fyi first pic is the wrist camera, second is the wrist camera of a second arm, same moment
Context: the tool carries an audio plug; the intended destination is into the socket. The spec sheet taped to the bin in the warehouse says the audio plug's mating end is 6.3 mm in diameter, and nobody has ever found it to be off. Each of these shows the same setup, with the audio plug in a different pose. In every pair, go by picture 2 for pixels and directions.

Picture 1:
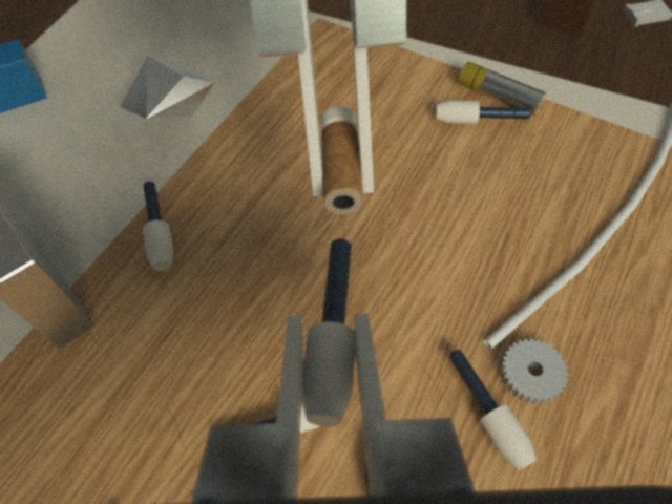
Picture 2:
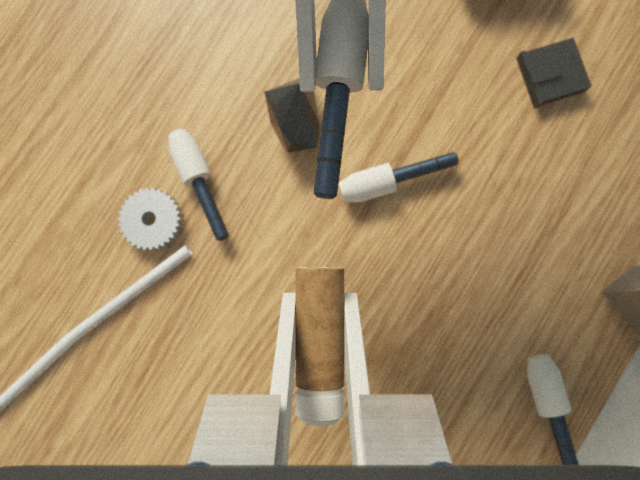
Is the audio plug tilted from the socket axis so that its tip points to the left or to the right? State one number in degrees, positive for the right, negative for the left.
-7
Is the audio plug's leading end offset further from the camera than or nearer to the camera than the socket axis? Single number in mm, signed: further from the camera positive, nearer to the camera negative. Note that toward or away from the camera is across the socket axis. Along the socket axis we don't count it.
-3.2
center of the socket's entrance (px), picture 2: (319, 267)
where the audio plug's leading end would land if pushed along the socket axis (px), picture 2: (324, 267)

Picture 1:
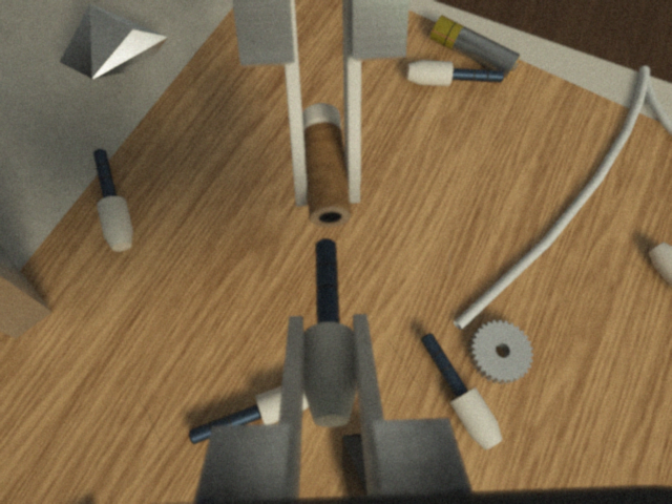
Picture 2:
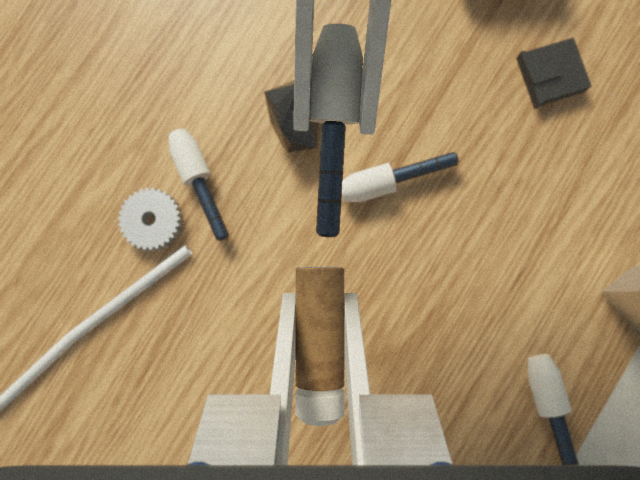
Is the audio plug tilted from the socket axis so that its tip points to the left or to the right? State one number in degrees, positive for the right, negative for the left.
-3
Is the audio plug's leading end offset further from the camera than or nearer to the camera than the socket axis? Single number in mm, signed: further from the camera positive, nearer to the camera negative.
0.1
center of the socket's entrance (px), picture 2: (319, 267)
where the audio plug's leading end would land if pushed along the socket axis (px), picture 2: (327, 267)

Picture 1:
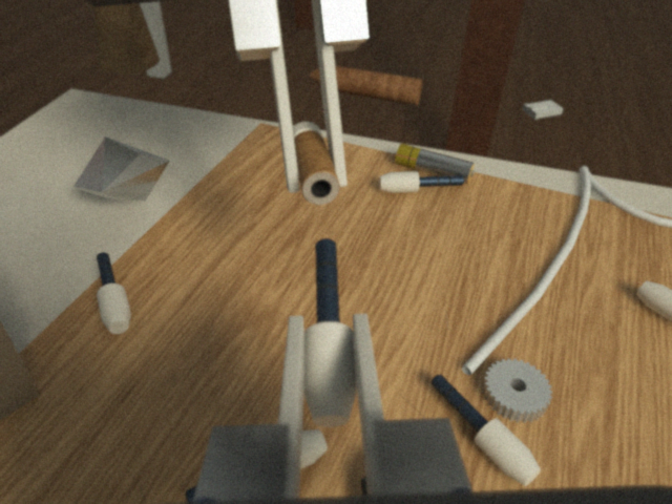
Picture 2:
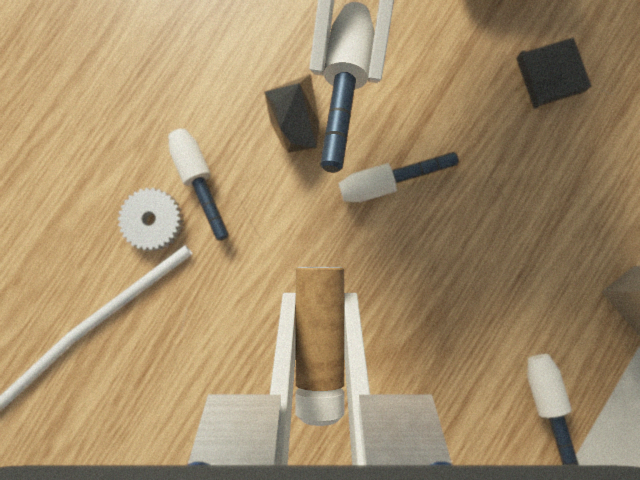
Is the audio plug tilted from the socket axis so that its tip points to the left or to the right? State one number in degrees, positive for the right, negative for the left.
-8
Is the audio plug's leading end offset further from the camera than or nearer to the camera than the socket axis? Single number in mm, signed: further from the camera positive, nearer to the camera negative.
2.2
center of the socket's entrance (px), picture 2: (319, 267)
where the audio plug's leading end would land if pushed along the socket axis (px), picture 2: (331, 267)

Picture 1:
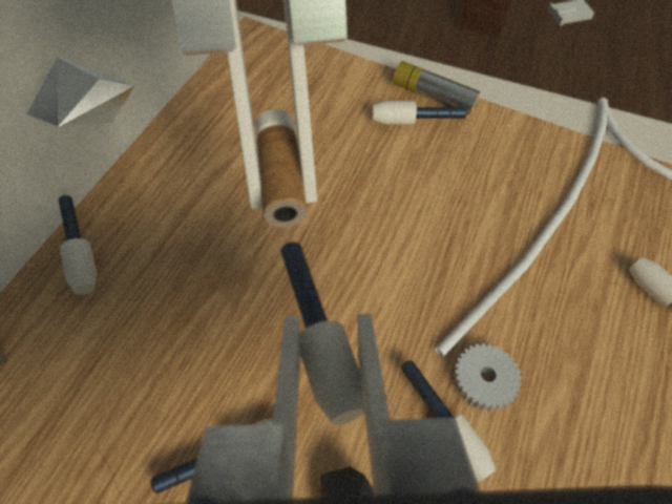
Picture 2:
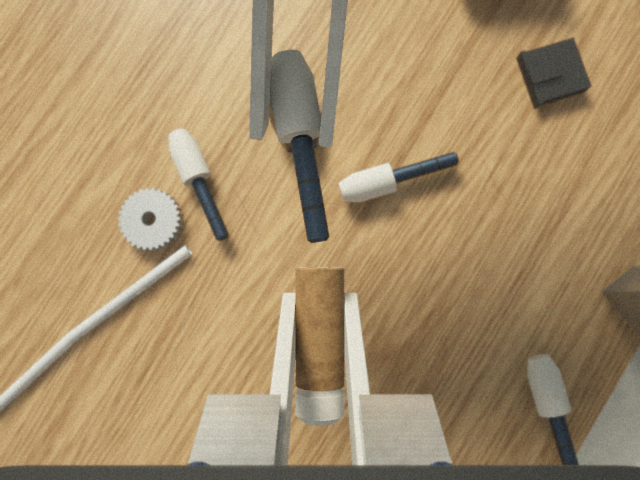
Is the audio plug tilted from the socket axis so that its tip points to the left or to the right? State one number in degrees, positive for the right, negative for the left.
10
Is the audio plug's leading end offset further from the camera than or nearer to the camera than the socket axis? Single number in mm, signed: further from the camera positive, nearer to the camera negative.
6.5
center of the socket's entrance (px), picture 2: (319, 267)
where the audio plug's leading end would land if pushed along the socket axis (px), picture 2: (319, 267)
